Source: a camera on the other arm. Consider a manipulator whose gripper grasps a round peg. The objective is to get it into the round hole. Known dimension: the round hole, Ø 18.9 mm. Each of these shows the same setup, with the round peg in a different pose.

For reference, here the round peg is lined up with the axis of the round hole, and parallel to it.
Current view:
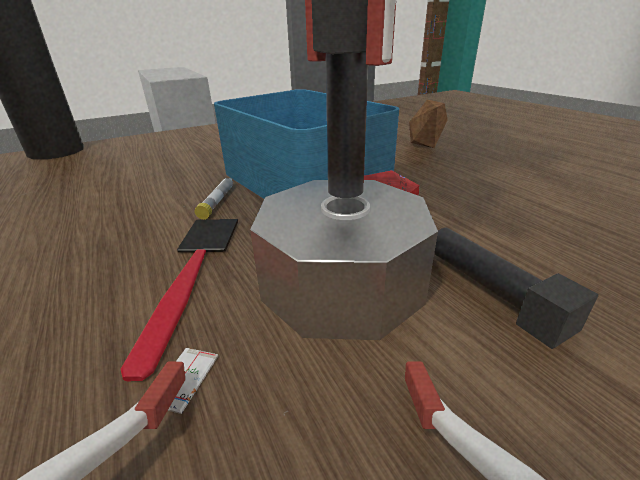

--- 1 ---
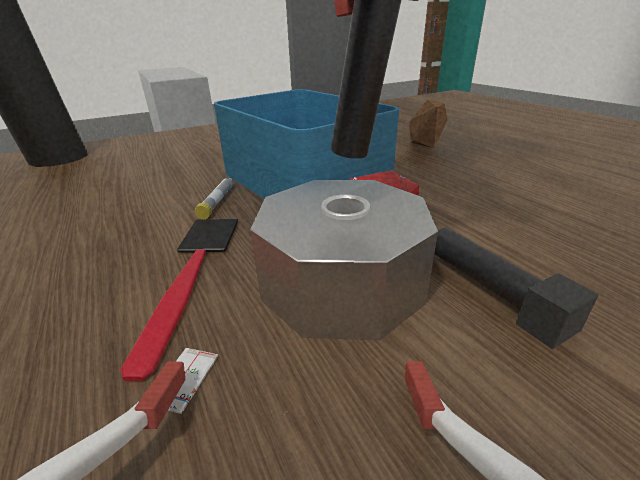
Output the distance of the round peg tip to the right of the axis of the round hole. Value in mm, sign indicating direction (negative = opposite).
1.3
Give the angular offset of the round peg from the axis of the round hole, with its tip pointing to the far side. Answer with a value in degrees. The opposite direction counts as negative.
2.1
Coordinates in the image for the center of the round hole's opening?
(345, 204)
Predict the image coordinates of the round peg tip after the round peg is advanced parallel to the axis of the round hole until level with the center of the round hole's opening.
(348, 202)
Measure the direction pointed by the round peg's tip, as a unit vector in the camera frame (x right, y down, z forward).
[-0.14, 0.82, 0.56]

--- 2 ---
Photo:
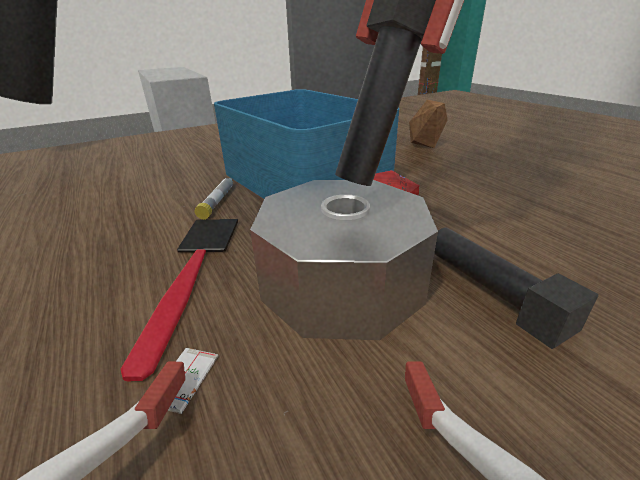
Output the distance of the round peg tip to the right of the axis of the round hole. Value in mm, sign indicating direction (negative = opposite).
3.4
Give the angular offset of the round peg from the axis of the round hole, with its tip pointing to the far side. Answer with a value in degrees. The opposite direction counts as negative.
-13.2
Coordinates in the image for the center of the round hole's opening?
(345, 204)
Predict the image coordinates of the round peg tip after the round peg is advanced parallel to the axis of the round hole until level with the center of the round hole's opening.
(352, 212)
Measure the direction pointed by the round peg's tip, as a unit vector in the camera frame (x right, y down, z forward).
[-0.28, 0.90, 0.32]

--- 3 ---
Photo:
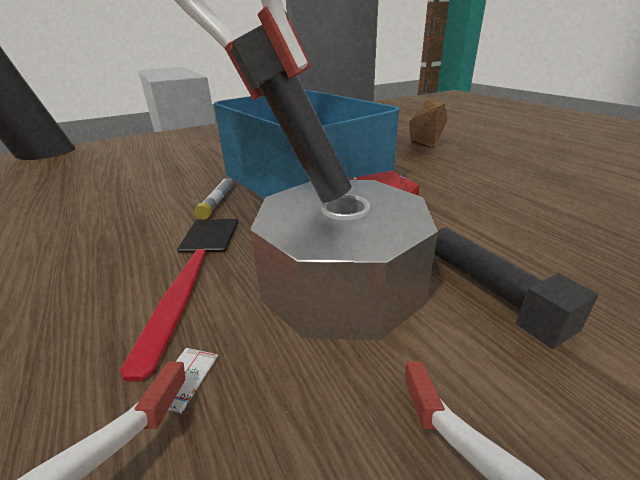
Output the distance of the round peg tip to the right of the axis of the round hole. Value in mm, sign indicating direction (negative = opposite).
-4.6
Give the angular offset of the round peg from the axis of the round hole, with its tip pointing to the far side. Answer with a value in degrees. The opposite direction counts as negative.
-4.1
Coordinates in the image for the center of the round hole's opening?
(345, 204)
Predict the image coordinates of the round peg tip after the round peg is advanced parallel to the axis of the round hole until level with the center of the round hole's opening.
(336, 200)
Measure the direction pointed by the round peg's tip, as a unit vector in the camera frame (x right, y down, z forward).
[0.46, 0.80, 0.39]
